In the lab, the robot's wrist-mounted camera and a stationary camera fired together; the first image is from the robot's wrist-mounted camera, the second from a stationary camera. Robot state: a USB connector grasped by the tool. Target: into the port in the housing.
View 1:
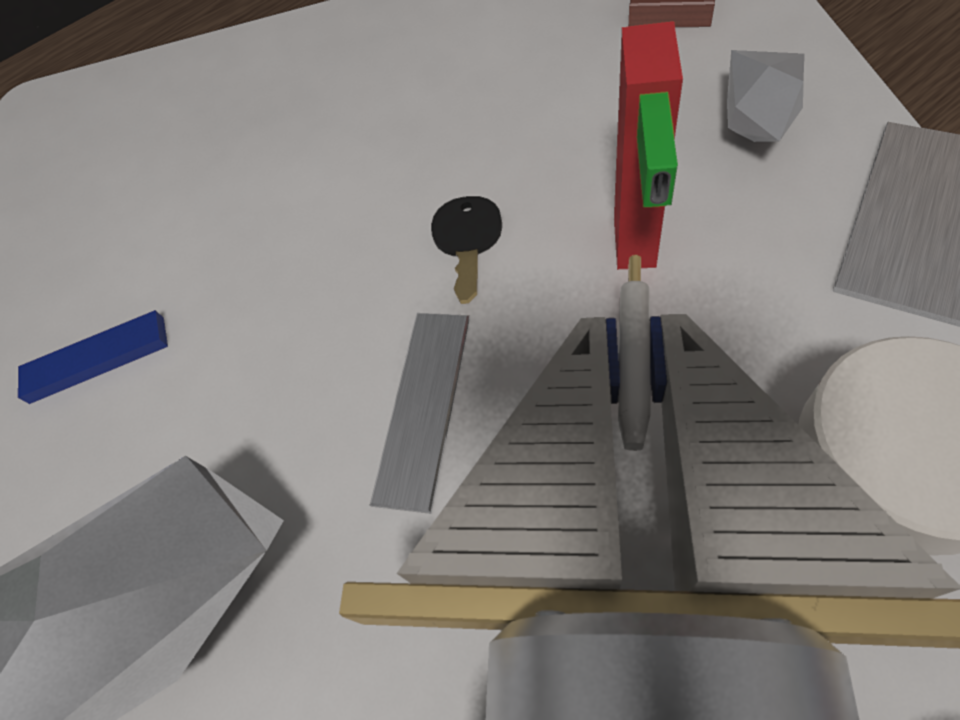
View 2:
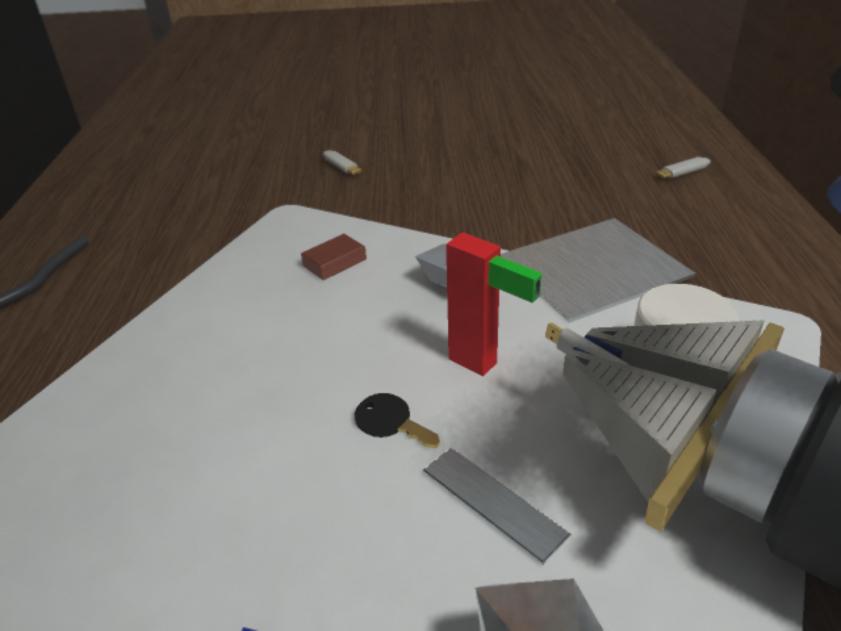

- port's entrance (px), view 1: [660, 188]
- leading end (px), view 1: [634, 264]
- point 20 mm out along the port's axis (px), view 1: [669, 263]
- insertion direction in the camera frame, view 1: [0.05, -0.87, 0.49]
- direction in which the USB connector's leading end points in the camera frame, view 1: [0.09, -0.92, 0.37]
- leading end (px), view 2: [547, 329]
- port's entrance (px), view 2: [537, 288]
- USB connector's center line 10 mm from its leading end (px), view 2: [567, 341]
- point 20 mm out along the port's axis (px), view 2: [581, 305]
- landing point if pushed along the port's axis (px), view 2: [529, 321]
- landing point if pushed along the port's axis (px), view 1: [631, 233]

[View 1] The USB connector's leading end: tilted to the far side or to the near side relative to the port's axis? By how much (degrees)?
near side, 6°

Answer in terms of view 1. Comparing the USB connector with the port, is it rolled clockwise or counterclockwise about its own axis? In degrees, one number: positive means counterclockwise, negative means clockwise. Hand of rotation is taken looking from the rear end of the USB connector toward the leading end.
0

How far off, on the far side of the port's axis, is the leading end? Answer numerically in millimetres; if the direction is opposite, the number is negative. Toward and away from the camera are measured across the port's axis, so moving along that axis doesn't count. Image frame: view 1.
13

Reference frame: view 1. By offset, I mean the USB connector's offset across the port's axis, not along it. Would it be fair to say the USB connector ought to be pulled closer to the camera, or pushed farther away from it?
pulled

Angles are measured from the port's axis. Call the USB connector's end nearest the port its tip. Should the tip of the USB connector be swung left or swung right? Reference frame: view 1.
It should be swung left.

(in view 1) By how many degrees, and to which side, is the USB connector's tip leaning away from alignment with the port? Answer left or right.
4 degrees, right

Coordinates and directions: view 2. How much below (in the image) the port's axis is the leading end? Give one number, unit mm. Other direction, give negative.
14

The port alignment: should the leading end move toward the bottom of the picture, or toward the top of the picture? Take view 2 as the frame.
up
